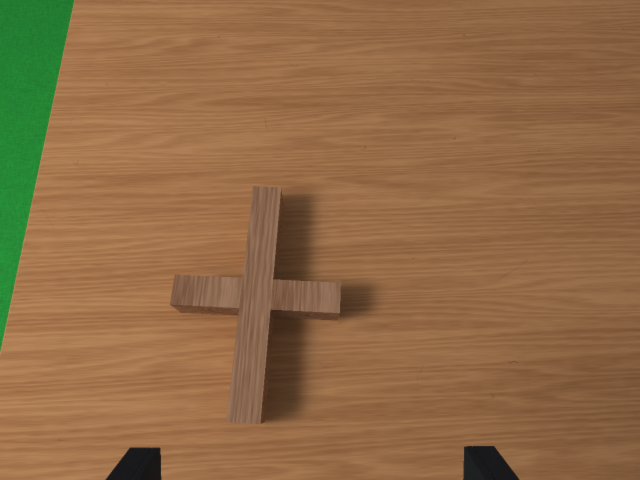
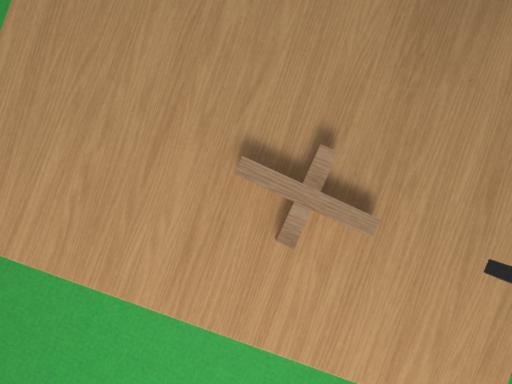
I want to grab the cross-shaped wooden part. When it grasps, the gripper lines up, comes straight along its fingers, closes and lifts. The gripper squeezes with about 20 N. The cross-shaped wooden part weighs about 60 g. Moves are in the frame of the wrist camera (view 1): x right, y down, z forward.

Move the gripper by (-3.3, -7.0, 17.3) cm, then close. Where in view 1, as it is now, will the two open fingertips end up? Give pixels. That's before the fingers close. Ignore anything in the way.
(207, 221) and (322, 221)

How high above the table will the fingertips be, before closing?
2.5 cm

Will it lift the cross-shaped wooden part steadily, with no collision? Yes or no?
Yes

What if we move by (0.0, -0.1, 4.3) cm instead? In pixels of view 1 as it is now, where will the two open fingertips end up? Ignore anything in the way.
(207, 409) and (421, 408)

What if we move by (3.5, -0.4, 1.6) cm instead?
(306, 432) and (566, 431)

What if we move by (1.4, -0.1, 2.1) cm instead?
(235, 437) and (485, 436)

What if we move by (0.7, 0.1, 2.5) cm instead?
(215, 439) and (459, 438)

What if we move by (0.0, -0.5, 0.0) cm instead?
(162, 461) and (462, 459)

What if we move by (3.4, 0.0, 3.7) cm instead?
(307, 417) and (529, 417)
